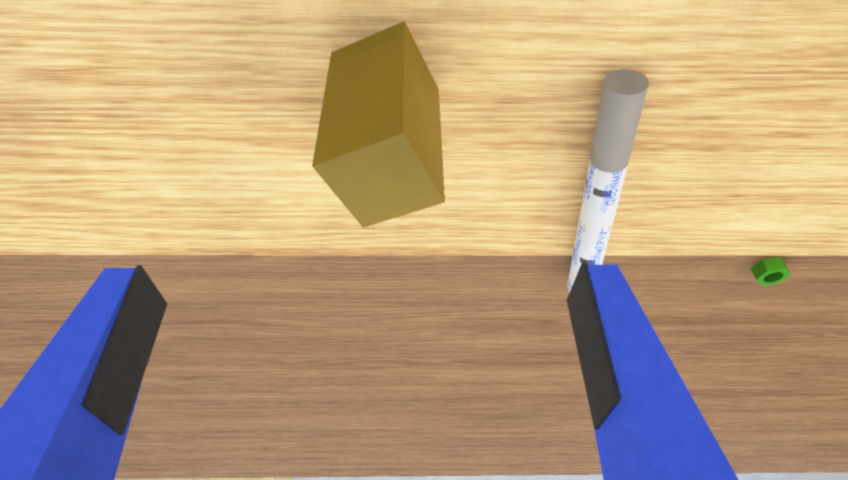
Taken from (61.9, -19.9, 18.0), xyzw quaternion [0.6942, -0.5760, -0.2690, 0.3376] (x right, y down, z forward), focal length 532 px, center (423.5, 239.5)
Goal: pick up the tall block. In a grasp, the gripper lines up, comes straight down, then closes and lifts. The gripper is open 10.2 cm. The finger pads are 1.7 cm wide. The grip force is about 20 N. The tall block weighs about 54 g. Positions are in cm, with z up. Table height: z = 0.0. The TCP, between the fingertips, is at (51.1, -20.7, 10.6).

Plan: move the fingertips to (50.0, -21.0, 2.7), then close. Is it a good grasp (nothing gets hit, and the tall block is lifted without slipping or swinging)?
Yes.
